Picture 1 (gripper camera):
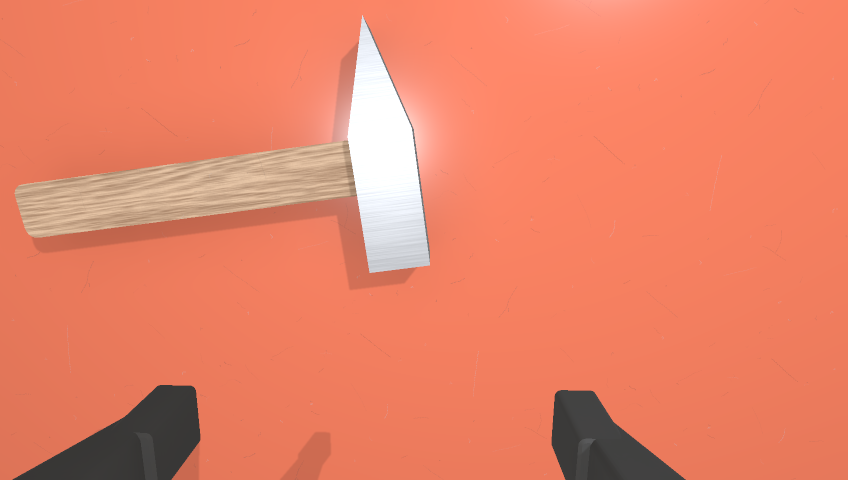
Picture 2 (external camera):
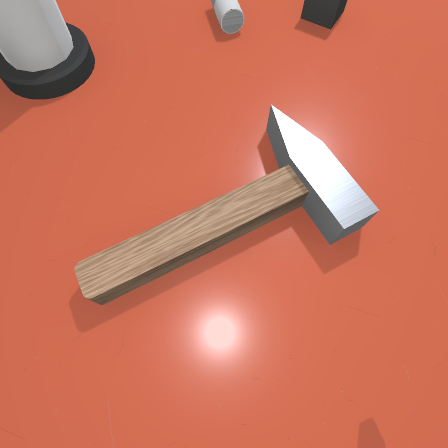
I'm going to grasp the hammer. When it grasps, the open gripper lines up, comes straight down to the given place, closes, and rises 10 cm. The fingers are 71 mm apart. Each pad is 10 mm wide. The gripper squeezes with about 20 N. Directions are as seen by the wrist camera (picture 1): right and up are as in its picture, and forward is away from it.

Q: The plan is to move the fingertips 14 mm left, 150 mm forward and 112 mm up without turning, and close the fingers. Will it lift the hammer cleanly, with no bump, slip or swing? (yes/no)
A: no

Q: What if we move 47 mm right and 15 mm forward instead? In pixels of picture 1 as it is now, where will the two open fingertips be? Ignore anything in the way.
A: [431, 390] and [738, 394]

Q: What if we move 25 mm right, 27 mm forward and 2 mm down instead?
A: [343, 383] and [620, 387]

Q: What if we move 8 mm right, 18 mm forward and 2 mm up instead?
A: [267, 377] and [565, 381]
